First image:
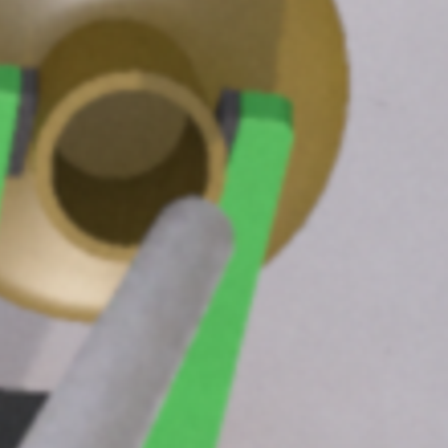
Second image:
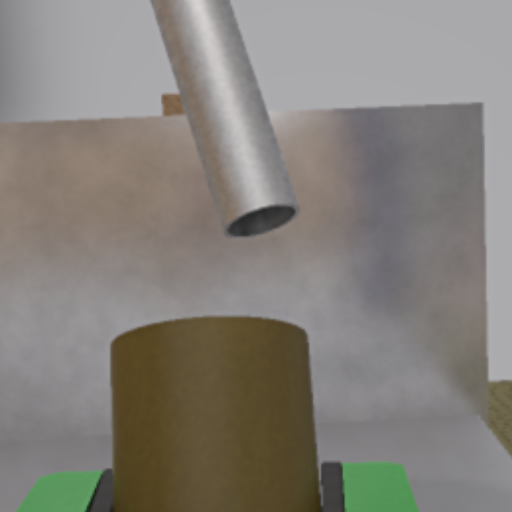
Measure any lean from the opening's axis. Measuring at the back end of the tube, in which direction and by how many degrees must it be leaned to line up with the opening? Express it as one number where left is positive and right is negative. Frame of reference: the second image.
-13.4°
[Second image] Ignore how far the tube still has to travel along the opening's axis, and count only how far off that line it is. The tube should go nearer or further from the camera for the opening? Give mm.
Further, 3.9 mm.
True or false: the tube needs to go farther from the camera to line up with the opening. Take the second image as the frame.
True
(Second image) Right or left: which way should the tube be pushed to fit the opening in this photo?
It should be pushed to the left.
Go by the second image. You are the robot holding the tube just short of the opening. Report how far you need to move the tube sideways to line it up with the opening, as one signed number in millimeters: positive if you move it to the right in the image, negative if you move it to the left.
-6.2 mm
